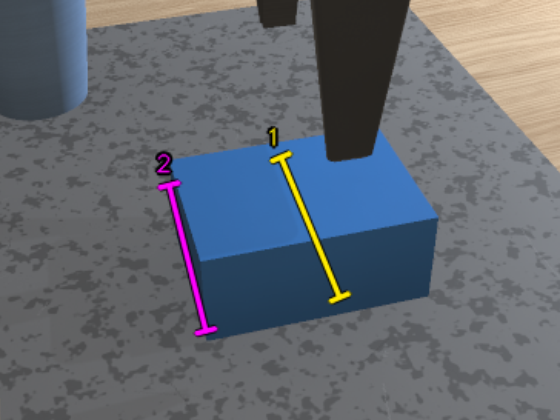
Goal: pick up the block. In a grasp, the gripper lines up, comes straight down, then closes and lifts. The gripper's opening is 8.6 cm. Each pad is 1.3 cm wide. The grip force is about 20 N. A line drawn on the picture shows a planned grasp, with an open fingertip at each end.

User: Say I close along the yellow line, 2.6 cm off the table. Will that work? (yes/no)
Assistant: yes
